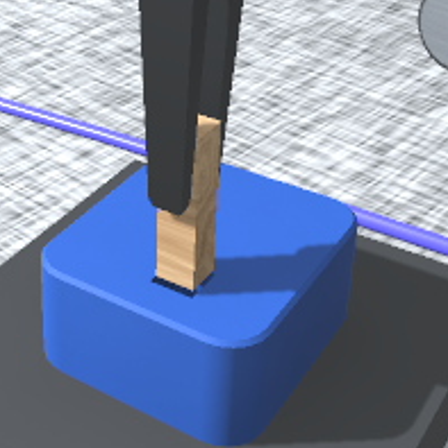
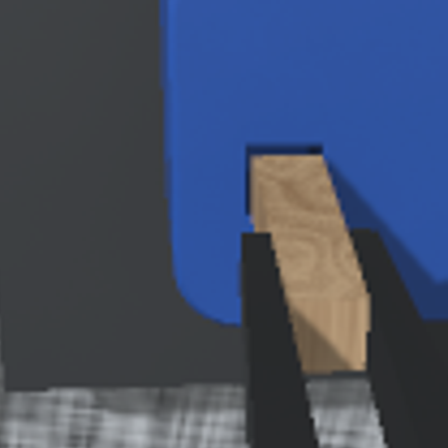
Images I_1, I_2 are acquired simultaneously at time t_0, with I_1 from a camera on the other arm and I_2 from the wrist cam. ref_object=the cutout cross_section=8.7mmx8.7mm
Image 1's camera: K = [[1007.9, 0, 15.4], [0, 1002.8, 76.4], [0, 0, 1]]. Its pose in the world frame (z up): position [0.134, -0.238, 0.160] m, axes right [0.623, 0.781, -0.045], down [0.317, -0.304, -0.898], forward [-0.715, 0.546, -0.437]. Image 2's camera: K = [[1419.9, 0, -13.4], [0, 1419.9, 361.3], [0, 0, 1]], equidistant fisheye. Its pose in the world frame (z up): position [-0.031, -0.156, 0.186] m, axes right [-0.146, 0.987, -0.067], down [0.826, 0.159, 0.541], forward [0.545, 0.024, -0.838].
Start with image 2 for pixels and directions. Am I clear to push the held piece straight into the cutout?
Yes. It's lined up and straight, so guide it straight in.
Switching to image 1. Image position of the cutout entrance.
(183, 277)
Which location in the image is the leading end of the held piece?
(185, 272)
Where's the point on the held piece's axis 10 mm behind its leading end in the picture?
(186, 227)
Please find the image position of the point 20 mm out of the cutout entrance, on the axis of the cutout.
(186, 185)
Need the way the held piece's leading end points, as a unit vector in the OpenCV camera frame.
[0.04, 0.90, 0.44]
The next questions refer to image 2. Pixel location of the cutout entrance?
(284, 180)
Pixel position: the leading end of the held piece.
(286, 186)
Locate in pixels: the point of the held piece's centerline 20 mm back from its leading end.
(310, 275)
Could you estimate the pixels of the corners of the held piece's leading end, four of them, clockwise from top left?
(252, 156), (321, 154), (319, 216), (252, 218)
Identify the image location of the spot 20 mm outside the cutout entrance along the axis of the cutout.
(307, 267)
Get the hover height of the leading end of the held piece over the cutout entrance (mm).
1.2 mm
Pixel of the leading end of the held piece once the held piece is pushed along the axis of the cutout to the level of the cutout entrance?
(285, 182)
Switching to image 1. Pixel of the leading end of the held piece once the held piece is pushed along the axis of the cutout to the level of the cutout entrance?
(184, 277)
